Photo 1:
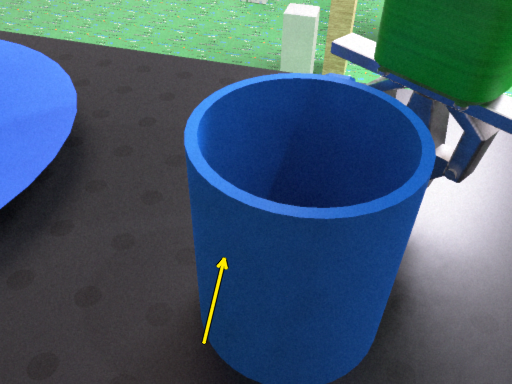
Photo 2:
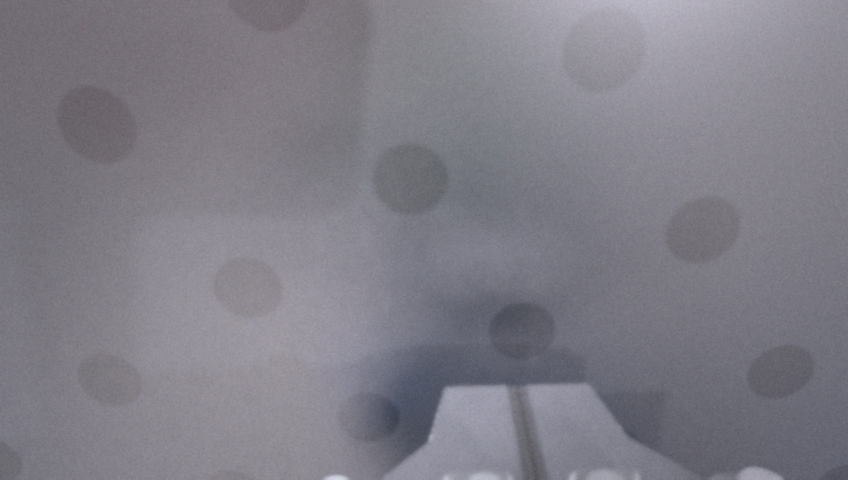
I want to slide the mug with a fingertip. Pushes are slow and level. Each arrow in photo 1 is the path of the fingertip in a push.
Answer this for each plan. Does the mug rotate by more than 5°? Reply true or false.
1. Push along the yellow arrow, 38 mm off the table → true
